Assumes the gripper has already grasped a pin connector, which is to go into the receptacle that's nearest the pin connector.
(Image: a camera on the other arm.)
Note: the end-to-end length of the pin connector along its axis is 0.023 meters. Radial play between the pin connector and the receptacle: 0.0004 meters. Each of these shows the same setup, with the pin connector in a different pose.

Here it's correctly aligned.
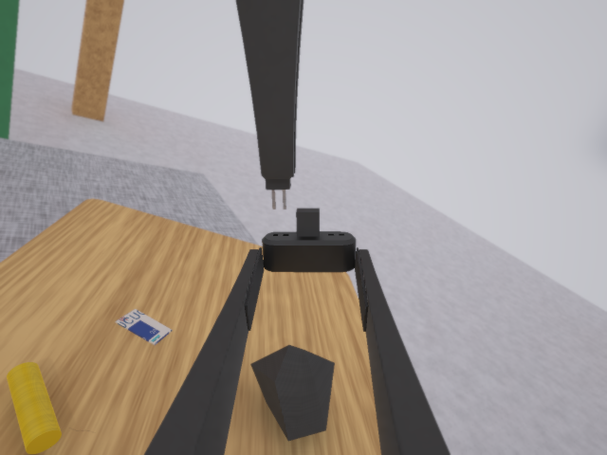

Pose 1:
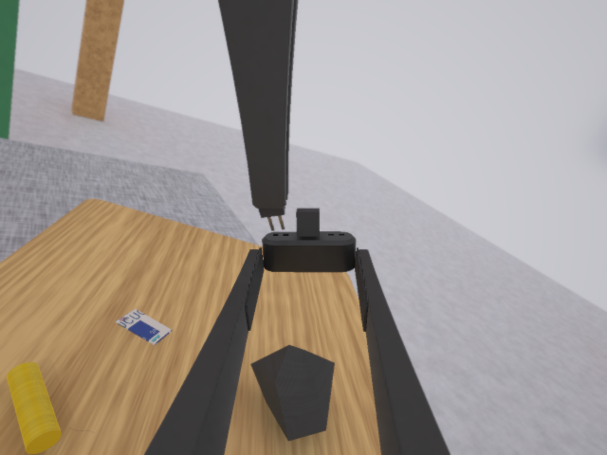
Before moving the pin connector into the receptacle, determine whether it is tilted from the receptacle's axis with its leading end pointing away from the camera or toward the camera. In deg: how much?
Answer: 18° away
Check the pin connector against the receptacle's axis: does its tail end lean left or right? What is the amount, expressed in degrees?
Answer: 10° left
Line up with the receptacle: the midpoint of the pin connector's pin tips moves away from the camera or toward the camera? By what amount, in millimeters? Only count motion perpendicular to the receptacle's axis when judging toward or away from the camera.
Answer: 0.9 mm away
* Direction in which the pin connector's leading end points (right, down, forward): [0.17, 0.76, 0.63]

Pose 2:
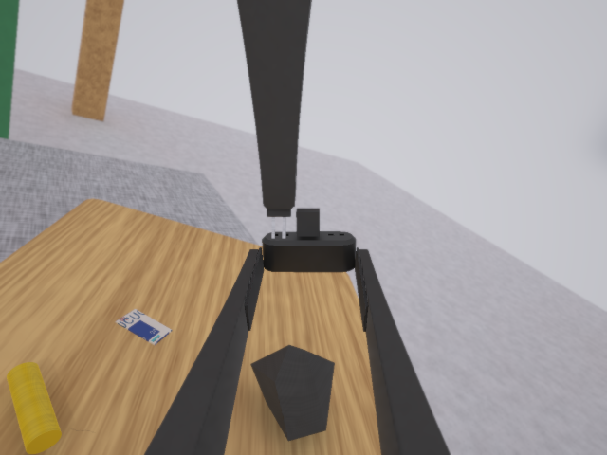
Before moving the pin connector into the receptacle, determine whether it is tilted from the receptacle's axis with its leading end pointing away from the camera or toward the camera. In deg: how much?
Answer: 21° toward
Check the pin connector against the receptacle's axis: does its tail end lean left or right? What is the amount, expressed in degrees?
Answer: 3° right
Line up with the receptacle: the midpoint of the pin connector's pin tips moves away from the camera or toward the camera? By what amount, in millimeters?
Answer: 6.9 mm away
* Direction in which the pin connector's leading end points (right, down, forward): [-0.01, 1.00, -0.01]

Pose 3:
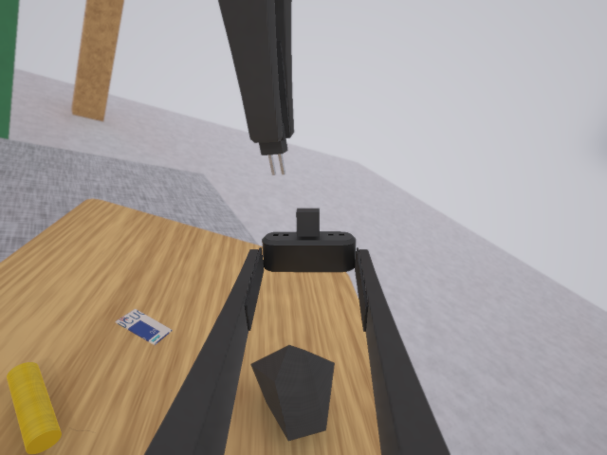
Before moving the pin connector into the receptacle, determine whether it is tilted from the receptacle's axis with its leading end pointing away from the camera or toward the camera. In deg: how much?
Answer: 1° away
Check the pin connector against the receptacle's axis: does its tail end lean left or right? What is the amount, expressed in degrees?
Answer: 8° left
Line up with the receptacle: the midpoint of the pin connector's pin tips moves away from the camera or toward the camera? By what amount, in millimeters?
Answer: 4.3 mm toward
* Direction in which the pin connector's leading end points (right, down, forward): [0.16, 0.91, 0.38]

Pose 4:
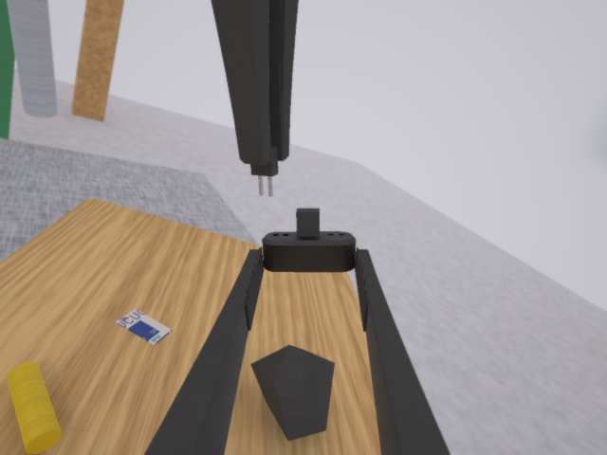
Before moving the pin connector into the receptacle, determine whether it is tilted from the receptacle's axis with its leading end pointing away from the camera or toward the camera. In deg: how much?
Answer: 0°
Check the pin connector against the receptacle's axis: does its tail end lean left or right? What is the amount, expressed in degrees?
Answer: 0°
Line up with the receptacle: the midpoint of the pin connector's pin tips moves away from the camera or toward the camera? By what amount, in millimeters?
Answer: 2.4 mm toward
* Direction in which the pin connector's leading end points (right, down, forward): [0.01, 0.93, 0.36]

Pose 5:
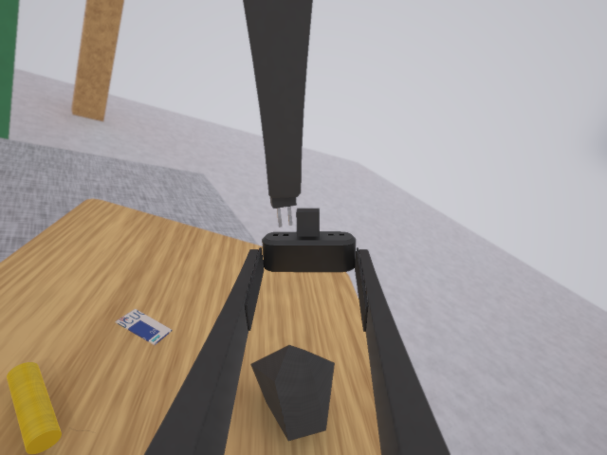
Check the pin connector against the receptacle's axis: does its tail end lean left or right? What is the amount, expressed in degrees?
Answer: 3° left
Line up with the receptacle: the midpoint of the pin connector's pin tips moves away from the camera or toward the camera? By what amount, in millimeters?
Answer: 3.7 mm away
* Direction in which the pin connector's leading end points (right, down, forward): [0.06, 0.93, 0.36]

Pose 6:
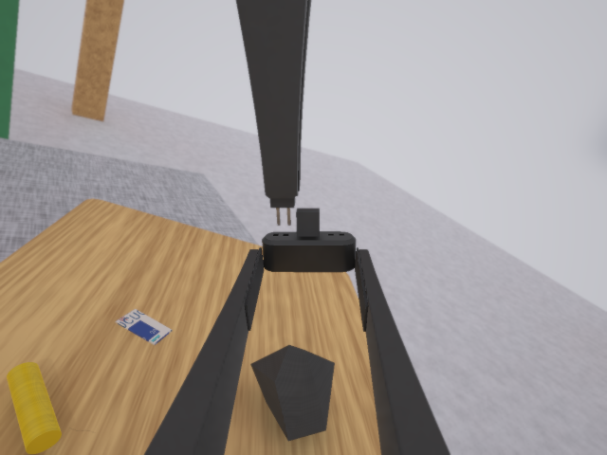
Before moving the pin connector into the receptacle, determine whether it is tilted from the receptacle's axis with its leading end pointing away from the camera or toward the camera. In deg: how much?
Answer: 6° away
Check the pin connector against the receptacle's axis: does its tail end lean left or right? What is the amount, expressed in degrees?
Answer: 1° left
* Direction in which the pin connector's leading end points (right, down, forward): [0.02, 0.89, 0.46]

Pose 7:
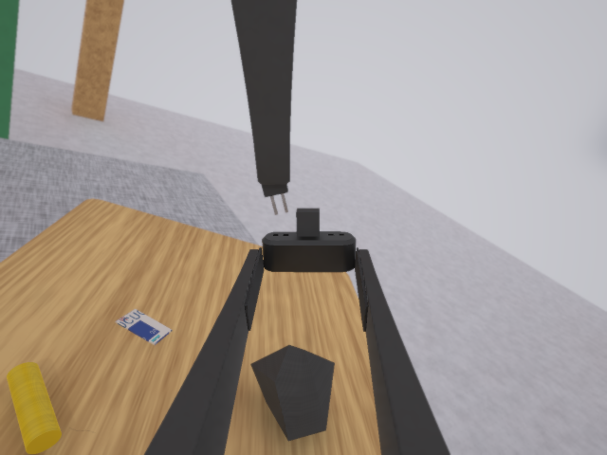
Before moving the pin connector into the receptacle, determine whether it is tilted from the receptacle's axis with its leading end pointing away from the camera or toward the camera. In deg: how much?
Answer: 1° away
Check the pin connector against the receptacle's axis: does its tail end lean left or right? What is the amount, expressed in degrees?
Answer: 11° left
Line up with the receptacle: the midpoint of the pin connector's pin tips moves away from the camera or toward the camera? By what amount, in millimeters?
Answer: 0.8 mm away
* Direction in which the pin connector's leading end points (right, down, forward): [0.21, 0.90, 0.38]
